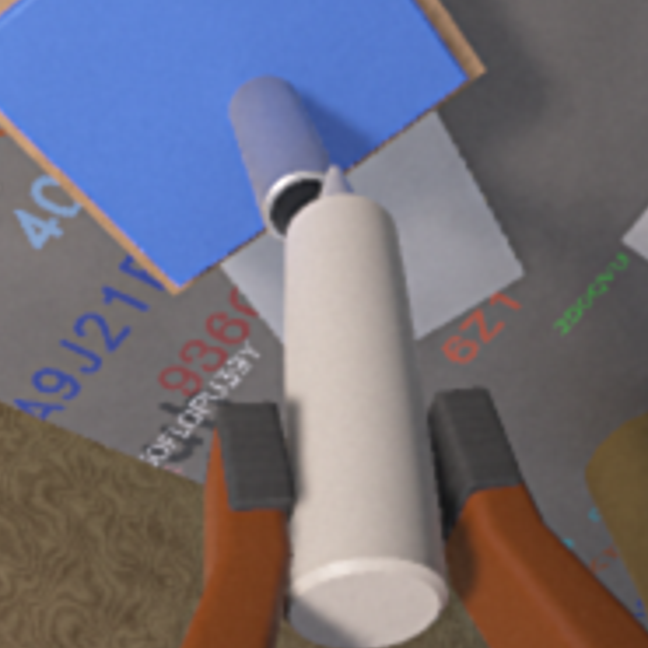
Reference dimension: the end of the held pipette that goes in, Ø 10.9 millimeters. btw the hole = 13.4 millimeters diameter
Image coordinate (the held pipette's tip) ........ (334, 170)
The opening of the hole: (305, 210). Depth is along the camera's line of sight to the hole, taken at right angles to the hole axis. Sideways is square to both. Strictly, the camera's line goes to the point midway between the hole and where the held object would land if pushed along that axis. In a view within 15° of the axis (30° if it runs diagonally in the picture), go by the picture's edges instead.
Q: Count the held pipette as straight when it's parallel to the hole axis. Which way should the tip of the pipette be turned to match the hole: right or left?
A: Left
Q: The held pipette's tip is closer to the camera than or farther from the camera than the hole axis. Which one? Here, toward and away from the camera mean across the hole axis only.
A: Closer
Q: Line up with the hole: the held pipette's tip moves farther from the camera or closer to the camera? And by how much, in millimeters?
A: Farther, 7.4 mm
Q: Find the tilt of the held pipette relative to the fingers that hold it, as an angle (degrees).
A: 10.6 deg
